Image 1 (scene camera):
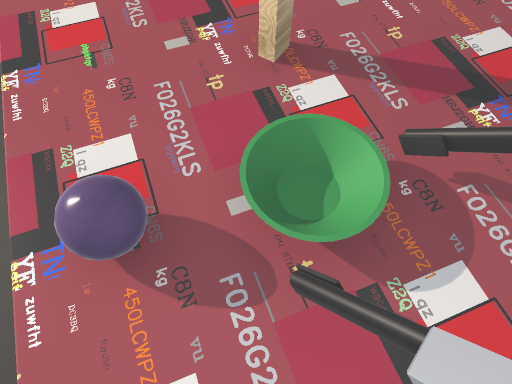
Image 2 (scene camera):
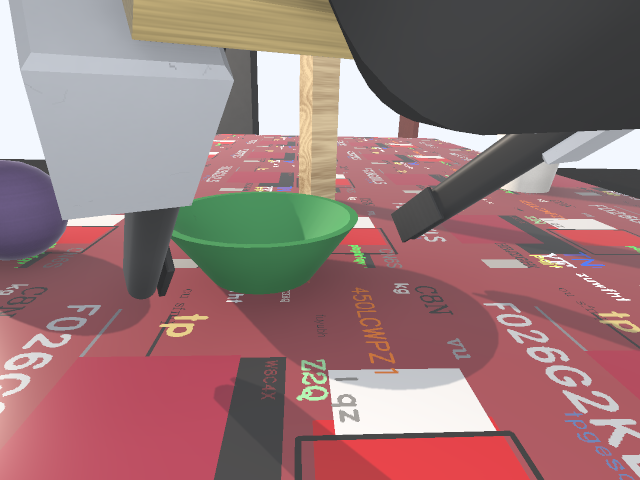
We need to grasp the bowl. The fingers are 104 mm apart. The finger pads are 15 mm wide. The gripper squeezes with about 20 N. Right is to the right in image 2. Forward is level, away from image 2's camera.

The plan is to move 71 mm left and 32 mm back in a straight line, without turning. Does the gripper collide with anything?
Yes.
